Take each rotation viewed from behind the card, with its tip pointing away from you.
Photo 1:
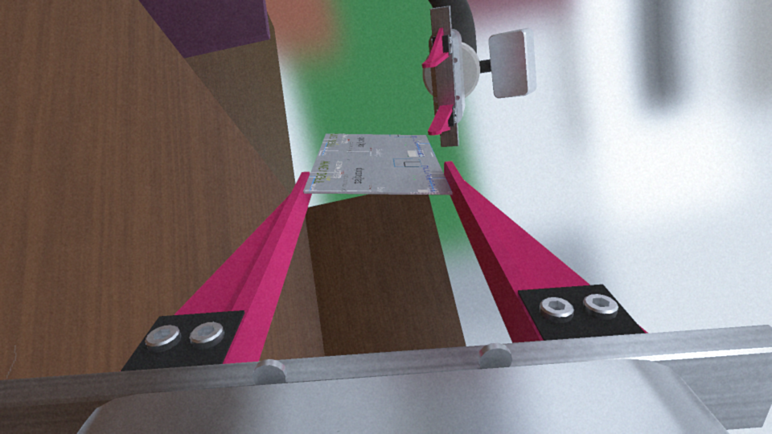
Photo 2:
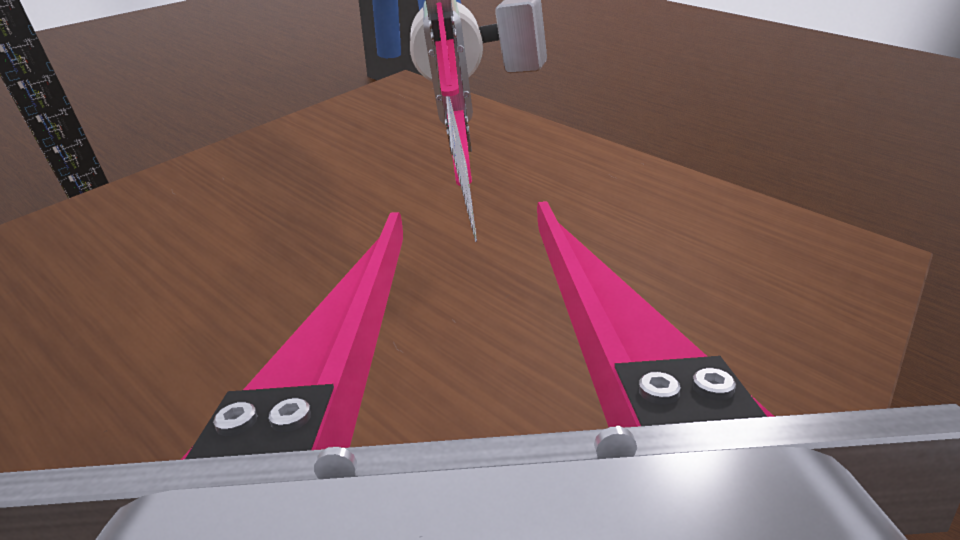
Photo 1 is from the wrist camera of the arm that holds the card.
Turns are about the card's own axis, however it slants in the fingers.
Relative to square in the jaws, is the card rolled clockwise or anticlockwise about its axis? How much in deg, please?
5° clockwise
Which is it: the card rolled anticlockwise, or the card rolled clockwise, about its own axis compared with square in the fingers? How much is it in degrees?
5° clockwise
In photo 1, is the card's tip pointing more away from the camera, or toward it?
away
